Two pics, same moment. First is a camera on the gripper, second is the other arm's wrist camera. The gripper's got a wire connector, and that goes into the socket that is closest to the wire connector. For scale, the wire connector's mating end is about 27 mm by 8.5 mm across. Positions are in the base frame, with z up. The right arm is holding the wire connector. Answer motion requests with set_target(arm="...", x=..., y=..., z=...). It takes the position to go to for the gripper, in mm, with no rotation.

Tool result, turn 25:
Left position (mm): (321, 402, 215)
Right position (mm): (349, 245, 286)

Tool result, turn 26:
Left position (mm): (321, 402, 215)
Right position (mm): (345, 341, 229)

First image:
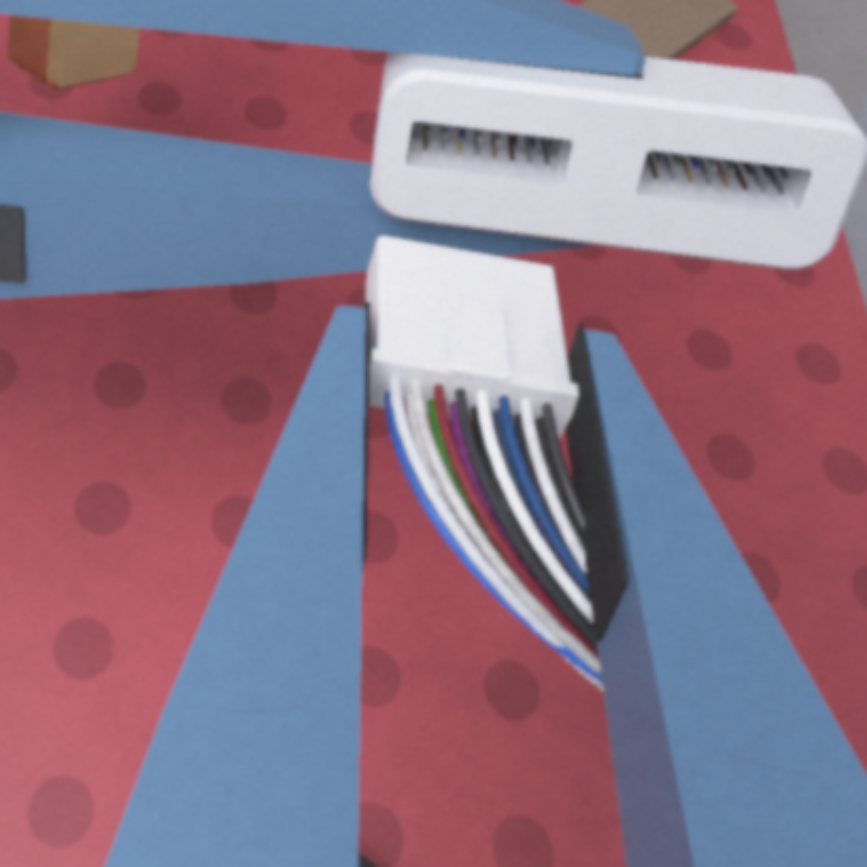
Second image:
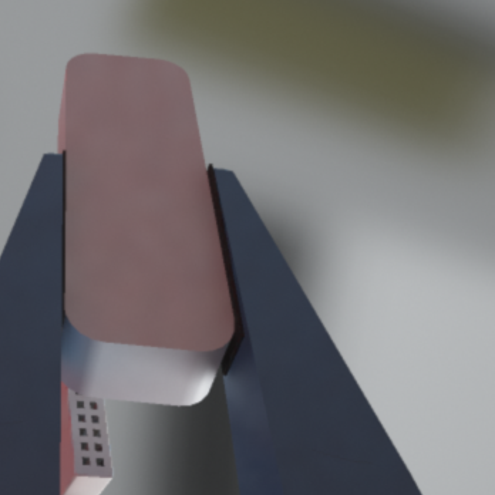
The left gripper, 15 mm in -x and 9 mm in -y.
set_target(arm="left", x=306, y=393, z=215)
